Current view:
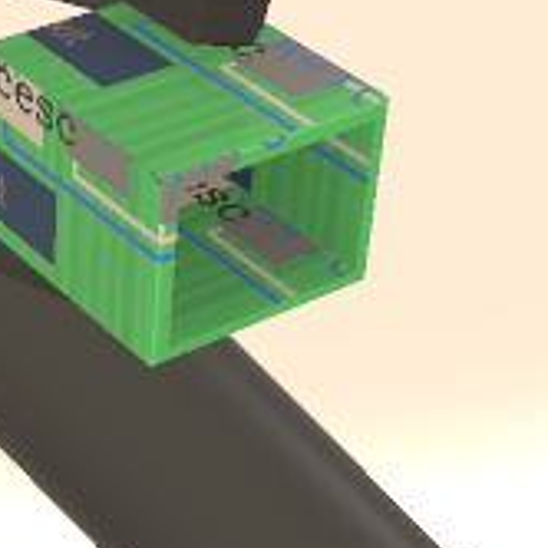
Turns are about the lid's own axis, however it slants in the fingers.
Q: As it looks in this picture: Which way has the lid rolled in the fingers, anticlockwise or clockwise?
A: Anticlockwise
